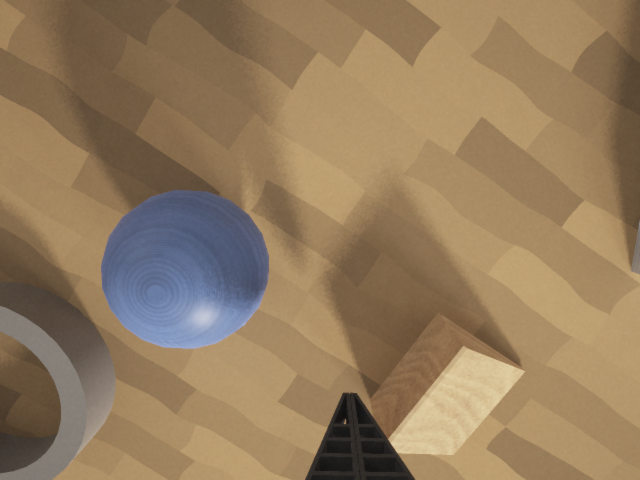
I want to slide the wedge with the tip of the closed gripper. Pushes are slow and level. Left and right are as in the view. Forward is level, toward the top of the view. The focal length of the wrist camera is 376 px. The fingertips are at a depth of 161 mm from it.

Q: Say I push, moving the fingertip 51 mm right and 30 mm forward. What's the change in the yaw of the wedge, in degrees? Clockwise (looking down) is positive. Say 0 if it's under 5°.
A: 15

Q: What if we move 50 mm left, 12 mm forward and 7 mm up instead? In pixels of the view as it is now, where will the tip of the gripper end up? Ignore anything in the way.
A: (228, 388)

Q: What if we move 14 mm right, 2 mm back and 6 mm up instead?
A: (384, 420)

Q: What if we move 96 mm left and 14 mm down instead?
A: (143, 383)

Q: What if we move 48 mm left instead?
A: (236, 404)
